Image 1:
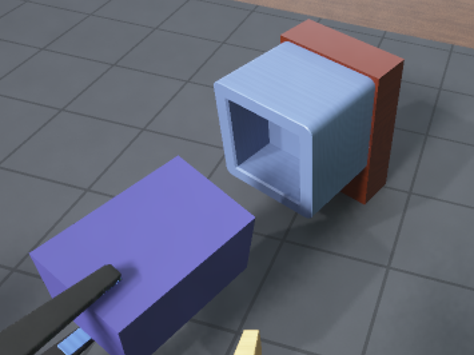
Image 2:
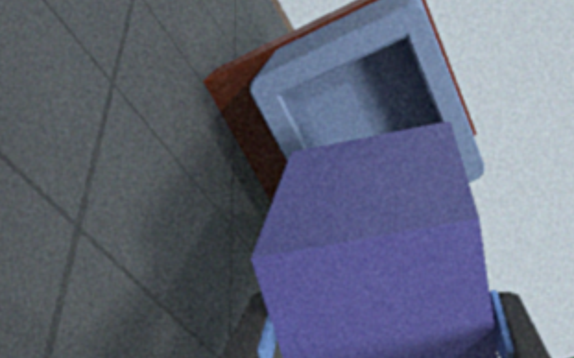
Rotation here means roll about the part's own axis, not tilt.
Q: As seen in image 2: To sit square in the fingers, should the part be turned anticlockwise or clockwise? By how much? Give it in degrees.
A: 10.9 degrees clockwise
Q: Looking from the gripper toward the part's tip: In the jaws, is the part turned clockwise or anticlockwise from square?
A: anticlockwise
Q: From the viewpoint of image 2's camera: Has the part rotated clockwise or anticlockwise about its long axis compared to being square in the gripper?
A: anticlockwise
